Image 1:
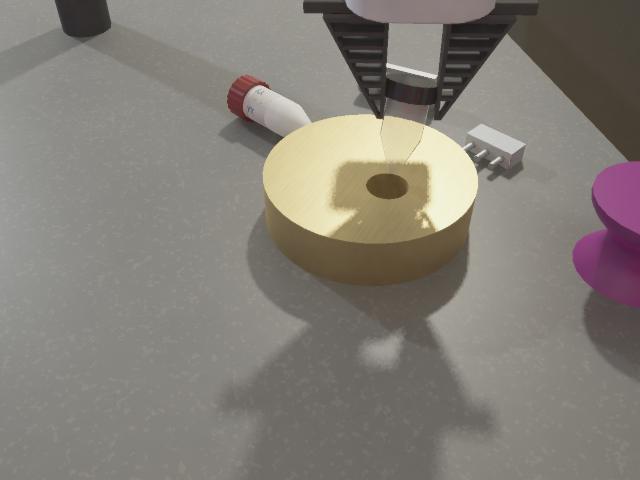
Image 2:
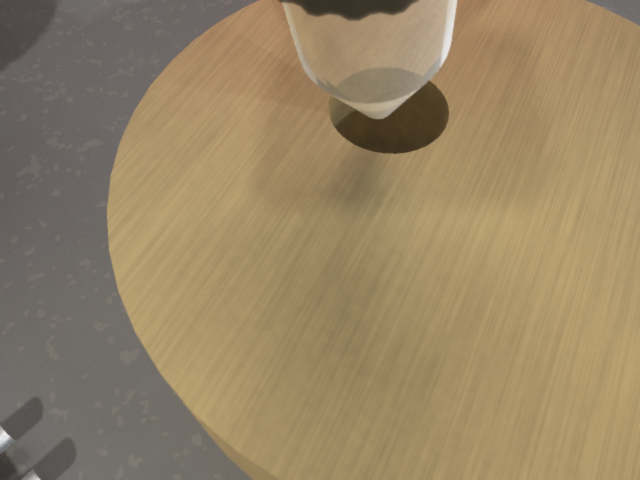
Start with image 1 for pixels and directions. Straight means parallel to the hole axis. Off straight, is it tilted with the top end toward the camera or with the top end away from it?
Top away

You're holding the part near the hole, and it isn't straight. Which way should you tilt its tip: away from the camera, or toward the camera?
away

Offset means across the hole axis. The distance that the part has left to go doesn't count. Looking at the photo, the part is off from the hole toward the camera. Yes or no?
No

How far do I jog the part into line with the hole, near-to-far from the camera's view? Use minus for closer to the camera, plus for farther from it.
-5.9 mm

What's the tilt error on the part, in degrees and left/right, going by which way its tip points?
6° left

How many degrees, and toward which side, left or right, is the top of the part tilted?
6 degrees, right

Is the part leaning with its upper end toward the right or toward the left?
Its upper end is leaning toward the right.

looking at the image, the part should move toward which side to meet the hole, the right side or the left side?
the left side
